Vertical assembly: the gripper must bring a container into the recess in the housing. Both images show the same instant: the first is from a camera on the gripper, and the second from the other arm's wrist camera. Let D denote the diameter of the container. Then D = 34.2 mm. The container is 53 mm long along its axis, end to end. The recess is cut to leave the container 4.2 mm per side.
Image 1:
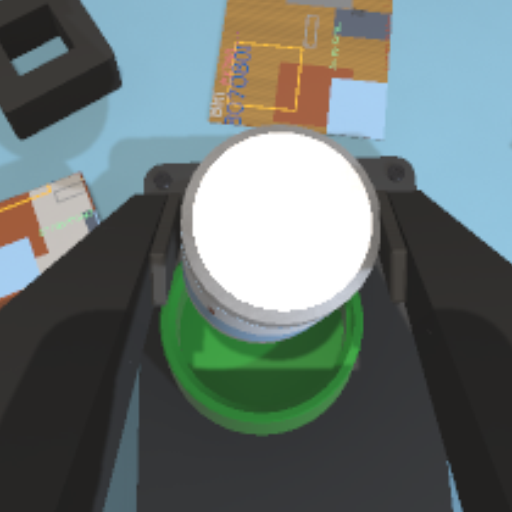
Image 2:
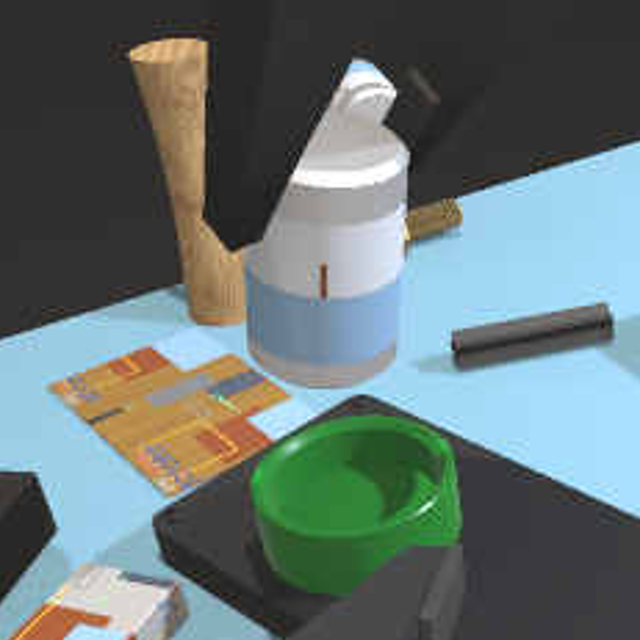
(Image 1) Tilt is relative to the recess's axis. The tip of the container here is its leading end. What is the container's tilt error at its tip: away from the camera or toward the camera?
The tip is off by 10° away from the camera.
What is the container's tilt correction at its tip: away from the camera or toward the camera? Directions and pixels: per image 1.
The tip needs 10° toward the camera.
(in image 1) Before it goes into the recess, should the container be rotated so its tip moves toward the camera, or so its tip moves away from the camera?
It should be rotated so its tip moves toward the camera.
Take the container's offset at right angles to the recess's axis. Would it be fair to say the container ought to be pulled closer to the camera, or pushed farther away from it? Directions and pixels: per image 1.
pulled
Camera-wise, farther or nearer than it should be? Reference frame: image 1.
Farther
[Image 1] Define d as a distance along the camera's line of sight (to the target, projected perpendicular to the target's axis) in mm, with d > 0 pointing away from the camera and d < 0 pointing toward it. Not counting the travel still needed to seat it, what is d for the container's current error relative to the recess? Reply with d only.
2.8
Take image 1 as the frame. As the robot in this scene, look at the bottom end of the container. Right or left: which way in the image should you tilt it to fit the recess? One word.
right
